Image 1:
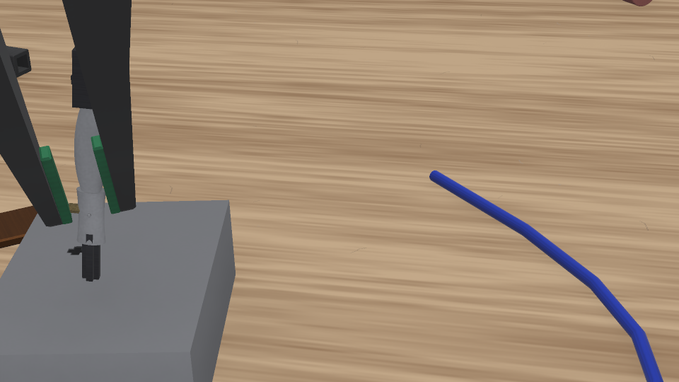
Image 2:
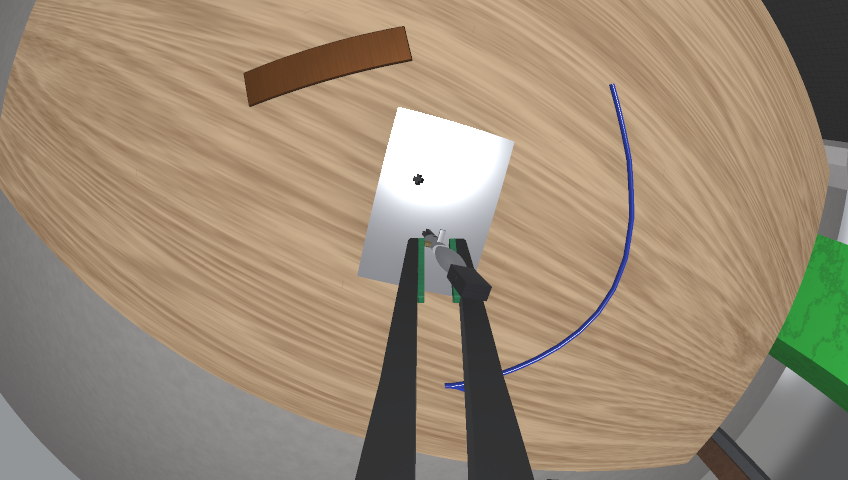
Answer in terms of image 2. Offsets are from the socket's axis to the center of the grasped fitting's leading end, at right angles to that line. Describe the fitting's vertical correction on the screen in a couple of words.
Move it up

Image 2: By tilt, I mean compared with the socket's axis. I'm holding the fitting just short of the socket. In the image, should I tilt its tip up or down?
Down

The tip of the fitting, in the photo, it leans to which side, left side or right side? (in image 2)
left

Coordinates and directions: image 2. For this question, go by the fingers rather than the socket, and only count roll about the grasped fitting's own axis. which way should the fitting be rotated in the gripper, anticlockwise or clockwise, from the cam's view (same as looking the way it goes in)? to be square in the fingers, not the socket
anticlockwise

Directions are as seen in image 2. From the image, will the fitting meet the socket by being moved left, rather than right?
Yes

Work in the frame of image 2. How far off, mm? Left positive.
-3.5 mm
